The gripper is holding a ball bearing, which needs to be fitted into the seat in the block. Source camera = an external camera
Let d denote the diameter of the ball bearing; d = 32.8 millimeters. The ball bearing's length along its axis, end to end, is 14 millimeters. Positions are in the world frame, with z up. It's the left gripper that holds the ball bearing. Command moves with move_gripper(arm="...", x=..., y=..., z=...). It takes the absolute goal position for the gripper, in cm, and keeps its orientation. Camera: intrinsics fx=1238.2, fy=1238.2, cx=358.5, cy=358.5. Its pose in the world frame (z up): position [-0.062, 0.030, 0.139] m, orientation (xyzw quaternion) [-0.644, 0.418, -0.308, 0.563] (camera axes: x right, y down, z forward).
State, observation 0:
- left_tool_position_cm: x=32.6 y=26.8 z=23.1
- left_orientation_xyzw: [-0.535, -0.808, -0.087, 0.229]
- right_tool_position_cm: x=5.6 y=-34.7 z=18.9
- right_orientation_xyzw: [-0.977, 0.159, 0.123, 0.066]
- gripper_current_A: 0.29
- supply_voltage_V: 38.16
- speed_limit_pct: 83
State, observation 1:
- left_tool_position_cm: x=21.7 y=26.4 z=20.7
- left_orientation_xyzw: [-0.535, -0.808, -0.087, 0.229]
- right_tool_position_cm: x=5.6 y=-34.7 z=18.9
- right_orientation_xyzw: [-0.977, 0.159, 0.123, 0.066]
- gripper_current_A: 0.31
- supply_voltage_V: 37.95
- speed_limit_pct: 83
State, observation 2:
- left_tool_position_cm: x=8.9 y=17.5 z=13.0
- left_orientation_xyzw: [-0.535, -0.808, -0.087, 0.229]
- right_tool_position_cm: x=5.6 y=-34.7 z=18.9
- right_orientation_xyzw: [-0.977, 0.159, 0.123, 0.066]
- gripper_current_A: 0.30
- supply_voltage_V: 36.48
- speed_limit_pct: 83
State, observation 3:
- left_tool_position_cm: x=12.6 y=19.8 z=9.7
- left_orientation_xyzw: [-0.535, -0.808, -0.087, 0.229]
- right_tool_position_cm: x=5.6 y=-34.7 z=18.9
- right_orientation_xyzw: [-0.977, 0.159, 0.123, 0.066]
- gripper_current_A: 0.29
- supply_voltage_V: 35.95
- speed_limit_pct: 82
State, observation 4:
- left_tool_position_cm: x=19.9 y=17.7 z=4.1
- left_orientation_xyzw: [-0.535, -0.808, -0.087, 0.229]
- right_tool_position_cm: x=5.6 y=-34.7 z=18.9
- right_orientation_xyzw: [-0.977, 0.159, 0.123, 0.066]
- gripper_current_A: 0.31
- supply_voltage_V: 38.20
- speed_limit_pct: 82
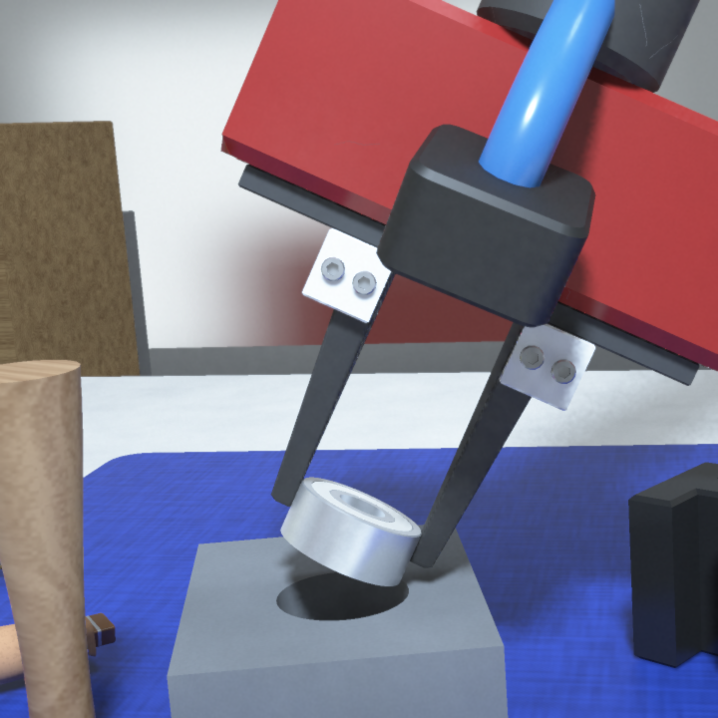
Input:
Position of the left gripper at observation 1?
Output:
x=21.7 y=26.4 z=20.7
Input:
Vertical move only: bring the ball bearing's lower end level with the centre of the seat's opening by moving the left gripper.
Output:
move_gripper(arm="left", x=19.9, y=17.7, z=3.1)
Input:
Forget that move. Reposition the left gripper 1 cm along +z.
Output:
move_gripper(arm="left", x=19.9, y=17.7, z=5.1)
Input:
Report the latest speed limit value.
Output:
82%
